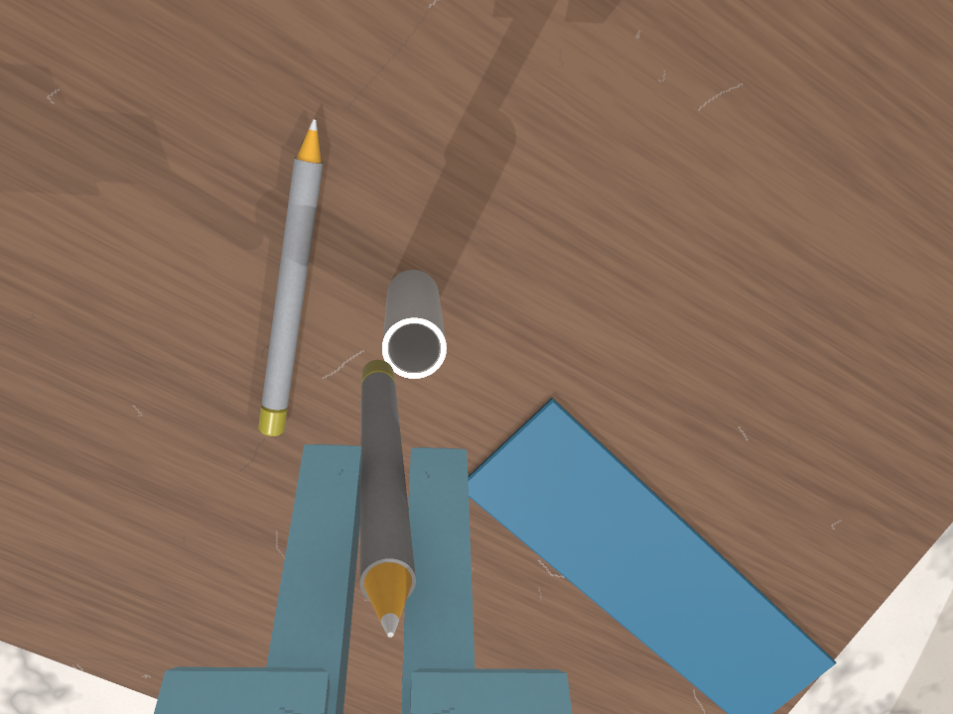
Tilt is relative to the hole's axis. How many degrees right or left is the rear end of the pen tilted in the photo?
3.1° right.
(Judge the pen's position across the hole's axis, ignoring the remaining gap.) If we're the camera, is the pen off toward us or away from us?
away from us
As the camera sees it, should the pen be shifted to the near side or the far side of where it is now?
the near side
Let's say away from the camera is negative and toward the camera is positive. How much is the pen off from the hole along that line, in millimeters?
-6.1 mm
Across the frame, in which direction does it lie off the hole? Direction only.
left
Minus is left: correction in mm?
7.8 mm
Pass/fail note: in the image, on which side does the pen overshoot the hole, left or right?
Left
